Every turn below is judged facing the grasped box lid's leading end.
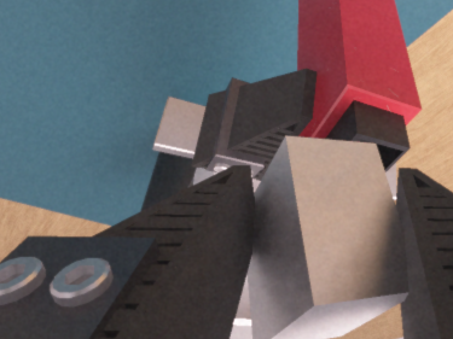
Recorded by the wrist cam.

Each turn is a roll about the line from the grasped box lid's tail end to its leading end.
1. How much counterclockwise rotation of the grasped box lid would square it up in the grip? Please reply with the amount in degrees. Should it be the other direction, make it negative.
-27
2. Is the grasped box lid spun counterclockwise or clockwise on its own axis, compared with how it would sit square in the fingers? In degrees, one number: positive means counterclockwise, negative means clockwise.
+27
